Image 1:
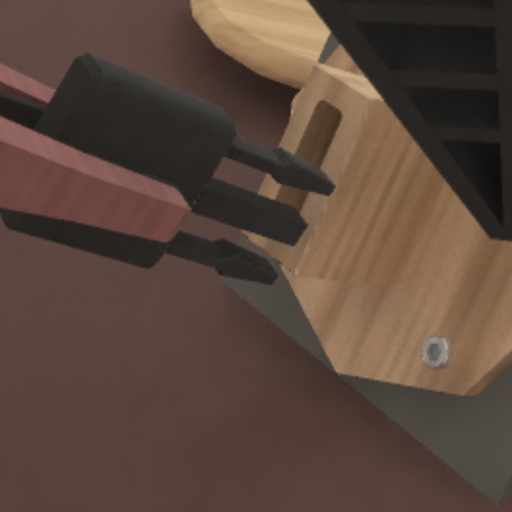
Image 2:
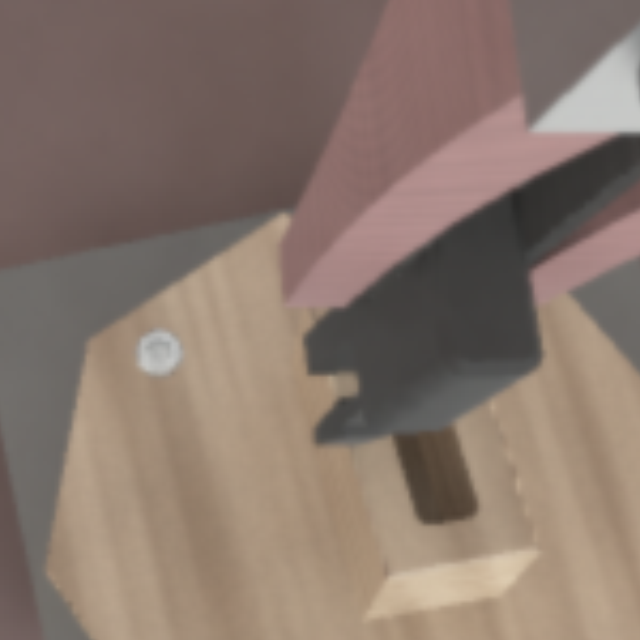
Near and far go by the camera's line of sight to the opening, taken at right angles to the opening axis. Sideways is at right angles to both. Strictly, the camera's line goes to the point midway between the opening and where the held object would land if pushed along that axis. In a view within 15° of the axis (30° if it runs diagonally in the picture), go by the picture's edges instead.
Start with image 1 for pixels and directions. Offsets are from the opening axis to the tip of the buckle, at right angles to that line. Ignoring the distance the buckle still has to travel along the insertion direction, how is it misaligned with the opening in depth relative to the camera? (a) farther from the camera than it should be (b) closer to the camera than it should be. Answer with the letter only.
b
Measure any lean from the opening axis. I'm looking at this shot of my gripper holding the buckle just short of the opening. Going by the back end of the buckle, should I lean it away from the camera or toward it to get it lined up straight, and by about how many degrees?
Toward the camera, 7°
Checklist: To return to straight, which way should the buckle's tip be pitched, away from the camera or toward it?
The tip should be pitched 7° away from the camera.
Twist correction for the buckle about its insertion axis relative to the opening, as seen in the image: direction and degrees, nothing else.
counterclockwise 7°
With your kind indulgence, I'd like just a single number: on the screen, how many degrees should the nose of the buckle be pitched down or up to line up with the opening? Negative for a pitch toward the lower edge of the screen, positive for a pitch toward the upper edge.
+8°
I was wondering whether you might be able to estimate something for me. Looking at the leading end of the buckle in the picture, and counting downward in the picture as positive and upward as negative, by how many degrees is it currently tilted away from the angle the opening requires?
+8°
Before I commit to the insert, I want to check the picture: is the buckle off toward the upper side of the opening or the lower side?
It's off toward the lower side in the picture.
